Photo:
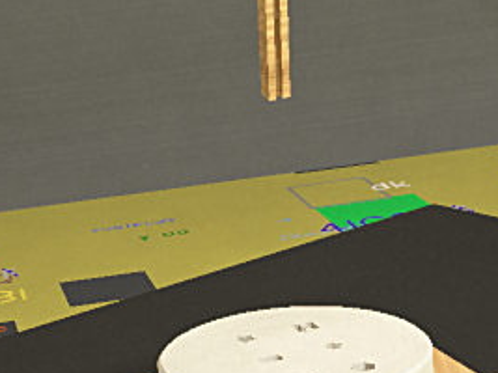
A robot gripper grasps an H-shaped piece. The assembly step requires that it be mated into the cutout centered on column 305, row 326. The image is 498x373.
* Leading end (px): (275, 95)
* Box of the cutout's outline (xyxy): [292, 321, 319, 331]
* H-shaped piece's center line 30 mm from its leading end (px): (272, 13)
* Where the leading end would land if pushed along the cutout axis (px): (291, 321)
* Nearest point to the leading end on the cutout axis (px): (290, 97)
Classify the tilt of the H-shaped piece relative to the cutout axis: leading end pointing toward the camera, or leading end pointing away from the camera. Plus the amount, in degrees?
Away, 11.1°
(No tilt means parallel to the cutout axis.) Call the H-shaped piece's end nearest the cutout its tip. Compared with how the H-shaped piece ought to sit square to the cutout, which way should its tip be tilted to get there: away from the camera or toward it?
Toward it
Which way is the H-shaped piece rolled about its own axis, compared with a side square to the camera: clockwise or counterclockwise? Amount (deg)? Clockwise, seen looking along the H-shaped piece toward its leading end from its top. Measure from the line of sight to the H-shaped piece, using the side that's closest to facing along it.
Unclear from this view: somewhere between 15.0° counterclockwise and 54.0° counterclockwise. A closer look or another angle would help.
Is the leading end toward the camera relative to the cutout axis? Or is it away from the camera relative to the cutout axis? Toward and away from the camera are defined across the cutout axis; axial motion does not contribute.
Away
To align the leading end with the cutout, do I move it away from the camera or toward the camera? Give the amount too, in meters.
Toward, 0.0074 m
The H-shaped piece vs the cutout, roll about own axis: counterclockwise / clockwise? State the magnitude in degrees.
Can't tell exactly from this view: somewhere between 33.0° clockwise and 7.0° counterclockwise. I'd look again from closer, or from another side.
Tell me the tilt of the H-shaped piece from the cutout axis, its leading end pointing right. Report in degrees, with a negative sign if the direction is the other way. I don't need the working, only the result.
-2.0
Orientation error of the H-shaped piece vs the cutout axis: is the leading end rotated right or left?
Left
